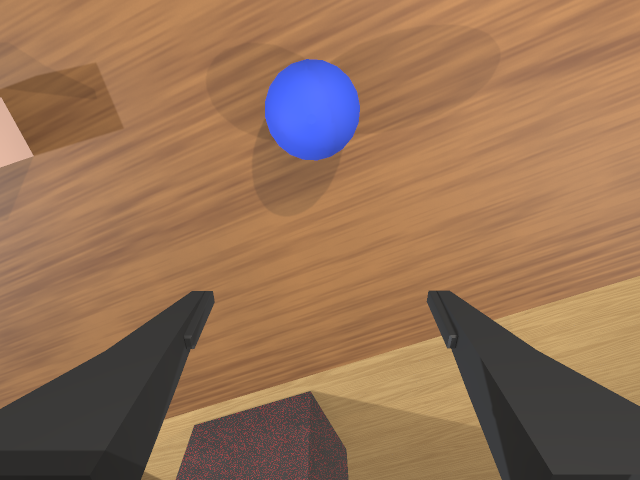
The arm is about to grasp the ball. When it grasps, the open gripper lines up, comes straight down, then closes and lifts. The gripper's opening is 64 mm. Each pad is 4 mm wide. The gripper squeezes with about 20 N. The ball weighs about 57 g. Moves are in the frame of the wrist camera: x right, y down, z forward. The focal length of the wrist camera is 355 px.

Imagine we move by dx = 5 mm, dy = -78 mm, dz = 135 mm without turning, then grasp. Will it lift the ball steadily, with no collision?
No

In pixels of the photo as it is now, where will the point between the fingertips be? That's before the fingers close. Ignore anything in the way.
(328, 149)

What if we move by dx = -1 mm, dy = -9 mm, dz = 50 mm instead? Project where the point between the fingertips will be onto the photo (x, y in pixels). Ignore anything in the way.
(318, 258)

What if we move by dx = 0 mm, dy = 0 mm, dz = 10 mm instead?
(320, 291)
